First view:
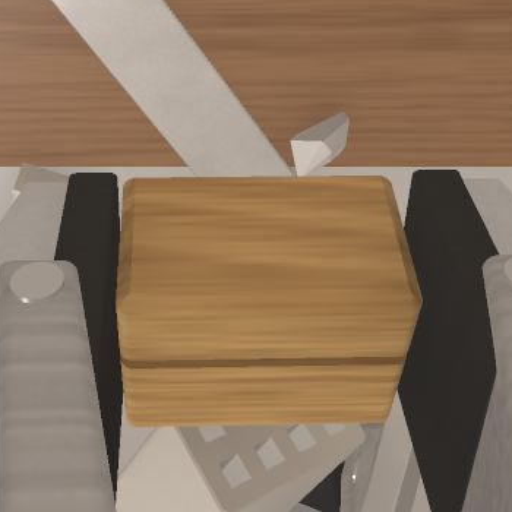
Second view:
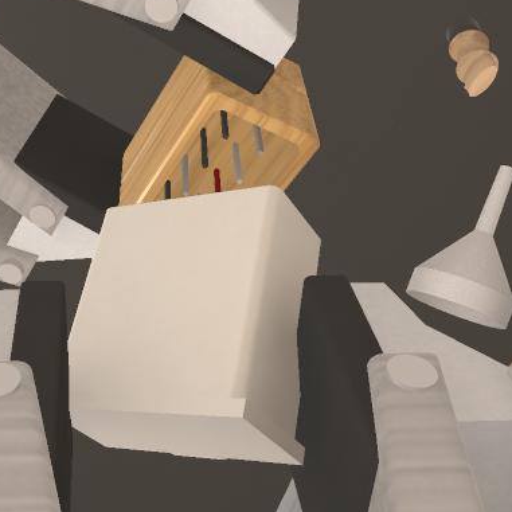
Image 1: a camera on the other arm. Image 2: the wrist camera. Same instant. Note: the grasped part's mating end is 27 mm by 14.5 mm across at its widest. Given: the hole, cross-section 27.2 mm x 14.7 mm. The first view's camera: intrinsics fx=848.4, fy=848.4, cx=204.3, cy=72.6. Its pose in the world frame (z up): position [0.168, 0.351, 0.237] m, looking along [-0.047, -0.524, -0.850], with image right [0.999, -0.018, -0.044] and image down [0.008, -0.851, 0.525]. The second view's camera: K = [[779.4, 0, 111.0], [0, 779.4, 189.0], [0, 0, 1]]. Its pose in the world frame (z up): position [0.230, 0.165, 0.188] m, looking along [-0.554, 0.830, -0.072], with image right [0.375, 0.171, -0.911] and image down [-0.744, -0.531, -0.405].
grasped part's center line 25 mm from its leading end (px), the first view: (195, 507)
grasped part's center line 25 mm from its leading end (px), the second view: (172, 399)
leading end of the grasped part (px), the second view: (210, 224)
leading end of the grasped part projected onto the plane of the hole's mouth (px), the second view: (207, 173)
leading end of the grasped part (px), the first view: (272, 423)
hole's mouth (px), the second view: (212, 193)
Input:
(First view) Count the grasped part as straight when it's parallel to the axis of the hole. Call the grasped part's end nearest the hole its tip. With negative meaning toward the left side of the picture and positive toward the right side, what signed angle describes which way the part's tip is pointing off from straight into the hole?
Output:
+23°
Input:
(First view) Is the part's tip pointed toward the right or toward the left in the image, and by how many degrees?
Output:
Toward the right, 23°
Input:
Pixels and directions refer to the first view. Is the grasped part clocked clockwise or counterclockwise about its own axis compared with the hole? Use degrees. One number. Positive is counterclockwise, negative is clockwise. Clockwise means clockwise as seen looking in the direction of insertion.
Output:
-32
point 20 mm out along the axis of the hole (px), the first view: (245, 435)
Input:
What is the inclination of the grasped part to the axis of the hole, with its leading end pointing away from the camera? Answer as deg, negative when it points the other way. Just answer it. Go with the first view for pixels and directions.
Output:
6
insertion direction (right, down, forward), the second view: [0.06, -0.61, 0.79]
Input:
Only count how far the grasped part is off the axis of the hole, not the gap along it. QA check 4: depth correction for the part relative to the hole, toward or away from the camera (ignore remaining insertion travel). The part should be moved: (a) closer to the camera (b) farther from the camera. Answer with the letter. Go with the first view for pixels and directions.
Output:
b
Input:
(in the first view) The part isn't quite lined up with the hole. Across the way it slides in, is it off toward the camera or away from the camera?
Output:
toward
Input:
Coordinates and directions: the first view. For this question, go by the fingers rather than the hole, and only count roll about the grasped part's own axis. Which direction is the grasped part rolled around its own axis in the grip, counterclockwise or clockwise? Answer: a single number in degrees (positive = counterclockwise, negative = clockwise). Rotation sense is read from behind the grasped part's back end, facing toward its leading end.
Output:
35
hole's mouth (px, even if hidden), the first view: (253, 355)
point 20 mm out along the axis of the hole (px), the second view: (218, 286)
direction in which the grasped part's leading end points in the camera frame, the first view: [0.41, -0.72, -0.55]
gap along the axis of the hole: 11.8 mm
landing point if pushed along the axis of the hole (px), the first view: (278, 374)
